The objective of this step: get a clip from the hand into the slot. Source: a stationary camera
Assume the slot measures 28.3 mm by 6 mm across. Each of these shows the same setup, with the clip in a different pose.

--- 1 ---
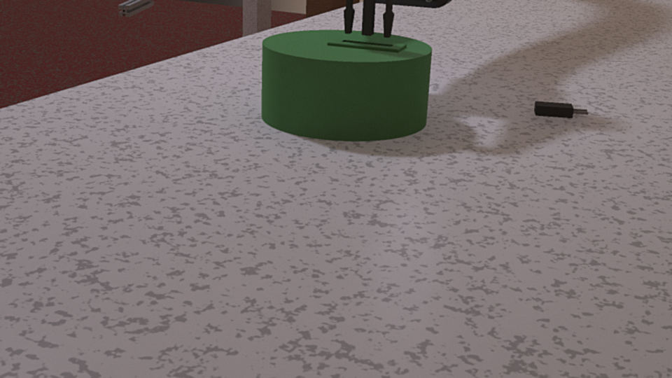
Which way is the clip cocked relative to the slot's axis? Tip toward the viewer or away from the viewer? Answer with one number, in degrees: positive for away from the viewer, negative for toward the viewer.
0

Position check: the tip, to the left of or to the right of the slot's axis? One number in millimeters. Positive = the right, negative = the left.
0.0

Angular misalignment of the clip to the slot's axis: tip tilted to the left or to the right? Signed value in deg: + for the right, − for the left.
0

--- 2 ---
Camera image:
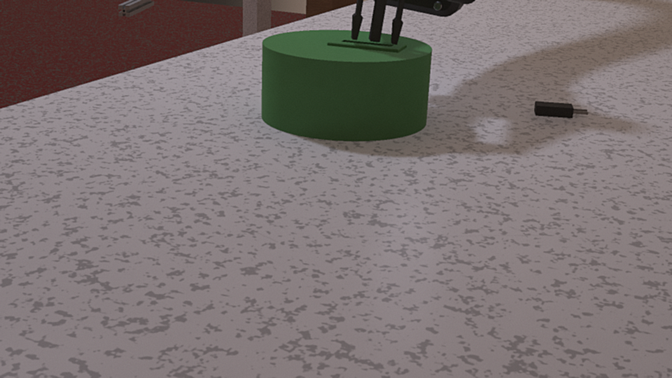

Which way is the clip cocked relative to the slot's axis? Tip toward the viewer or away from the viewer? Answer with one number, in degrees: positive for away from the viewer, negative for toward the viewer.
+2

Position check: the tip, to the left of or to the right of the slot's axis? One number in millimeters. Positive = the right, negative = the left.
+3.6

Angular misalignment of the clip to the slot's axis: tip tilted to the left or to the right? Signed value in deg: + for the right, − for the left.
-6

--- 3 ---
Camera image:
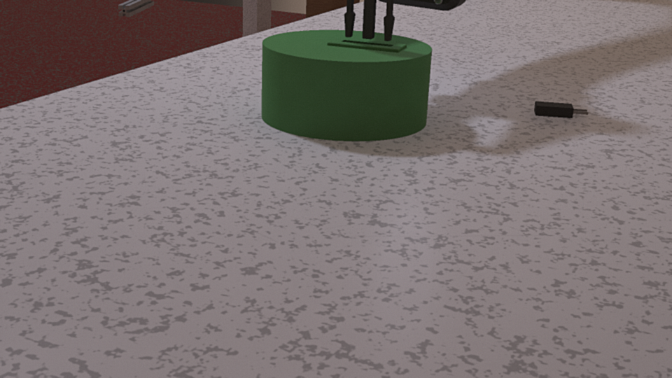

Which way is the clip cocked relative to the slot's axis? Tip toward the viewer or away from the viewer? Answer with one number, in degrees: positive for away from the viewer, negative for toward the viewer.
0

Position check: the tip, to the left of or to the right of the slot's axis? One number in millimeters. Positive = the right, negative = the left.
+0.4

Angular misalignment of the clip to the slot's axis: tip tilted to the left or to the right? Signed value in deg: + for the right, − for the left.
0
